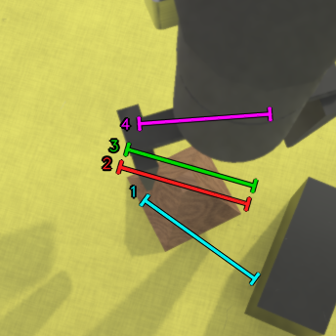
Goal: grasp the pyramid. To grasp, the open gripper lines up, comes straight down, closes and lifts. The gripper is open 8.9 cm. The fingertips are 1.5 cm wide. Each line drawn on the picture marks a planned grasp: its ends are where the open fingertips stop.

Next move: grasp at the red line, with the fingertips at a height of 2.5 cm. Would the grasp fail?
Yes
